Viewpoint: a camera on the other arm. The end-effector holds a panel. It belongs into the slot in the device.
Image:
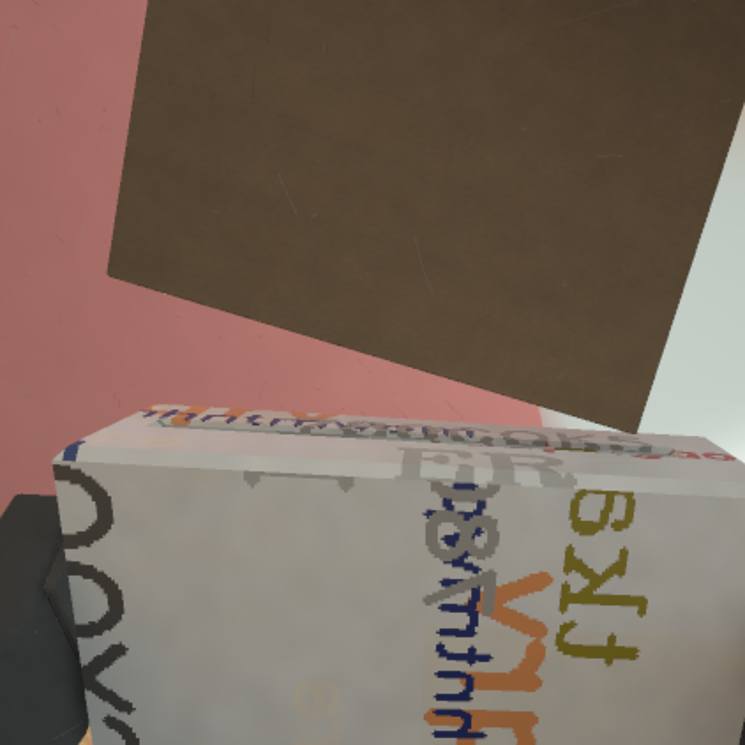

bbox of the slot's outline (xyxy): [153, 419, 677, 455]
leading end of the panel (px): (390, 361)
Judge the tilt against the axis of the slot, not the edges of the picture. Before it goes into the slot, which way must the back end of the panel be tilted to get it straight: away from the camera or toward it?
The back end must be tilted 6.8° toward the camera.
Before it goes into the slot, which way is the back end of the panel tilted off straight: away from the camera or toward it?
The back end is tilted 6.8° away from the camera.
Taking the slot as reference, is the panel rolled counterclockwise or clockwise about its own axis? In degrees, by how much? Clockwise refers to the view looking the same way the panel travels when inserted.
5.0° counterclockwise
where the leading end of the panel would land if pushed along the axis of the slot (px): (388, 439)
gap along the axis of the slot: 9.3 mm
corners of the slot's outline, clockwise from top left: (153, 425), (164, 419), (668, 448), (677, 455)
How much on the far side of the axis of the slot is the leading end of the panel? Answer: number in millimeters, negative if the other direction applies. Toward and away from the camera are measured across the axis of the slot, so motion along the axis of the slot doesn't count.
-2.2
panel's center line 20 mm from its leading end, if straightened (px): (393, 171)
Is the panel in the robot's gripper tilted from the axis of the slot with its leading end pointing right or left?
left
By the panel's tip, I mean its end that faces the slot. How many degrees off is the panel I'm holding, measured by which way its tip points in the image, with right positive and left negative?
-12.8°
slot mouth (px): (421, 437)
